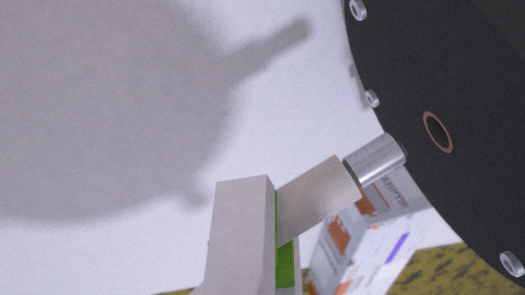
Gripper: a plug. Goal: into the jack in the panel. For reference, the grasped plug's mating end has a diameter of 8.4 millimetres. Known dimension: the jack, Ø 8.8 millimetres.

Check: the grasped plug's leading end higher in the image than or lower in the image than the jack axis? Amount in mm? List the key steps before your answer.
Tip at x=399, y=144, jack at x=437, y=132
Gap along the axis ≈ 10.0 mm
Pushed straight in, it lands at x=437, y=124
Its miss has a component of 6.6 px toward the top of the picture
Scale that way ≈ 4.32 px/mm
Offset = 6.6 / 4.32 = 1.5 mm
Answer: 1.5 mm higher

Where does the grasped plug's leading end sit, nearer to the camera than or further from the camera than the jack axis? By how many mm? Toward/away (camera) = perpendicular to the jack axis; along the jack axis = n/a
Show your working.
Tip at x=399, y=144, jack at x=437, y=132
Gap along the axis ≈ 10.0 mm
Pushed straight in, it lands at x=437, y=124
Its miss has a component of 4.3 px nearer to the camera
Scale that way ≈ 1.58 px/mm
Offset = 4.3 / 1.58 = 2.7 mm
Answer: 2.7 mm nearer

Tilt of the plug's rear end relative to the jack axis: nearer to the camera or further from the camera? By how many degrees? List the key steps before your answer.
If it were straight, the plug would be seen about 75° from end-on
It's seen about 76° from end-on
Its rear end leans 76 - 75 = 1° further from the camera, so its tip points nearer to the camera
Answer: 1° further

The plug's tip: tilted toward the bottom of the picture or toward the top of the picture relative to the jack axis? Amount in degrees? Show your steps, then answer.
Tip at x=399, y=144
30 mm back along its center line: x=289, y=211
If it were straight, that would be at x=285, y=205
The difference has a component of 7.3 px toward the bottom of the picture
At about 4.31 px/mm, that's 7.3 / 4.31 = 1.7 mm
Its rear end leans asin(1.7 / 30) = 3° that way, so its tip points toward the top of the picture
Answer: 3° up
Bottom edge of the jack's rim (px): x=447, y=148
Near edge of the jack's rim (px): x=443, y=128
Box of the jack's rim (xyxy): [426, 115, 449, 148]
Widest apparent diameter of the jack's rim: 38 px
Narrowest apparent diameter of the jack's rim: 14 px
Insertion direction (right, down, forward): [0.88, -0.47, -0.02]
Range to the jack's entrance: 10.7 cm
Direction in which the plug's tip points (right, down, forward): [0.85, -0.52, -0.04]
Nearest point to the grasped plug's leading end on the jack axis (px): x=400, y=151
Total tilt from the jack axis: 4°
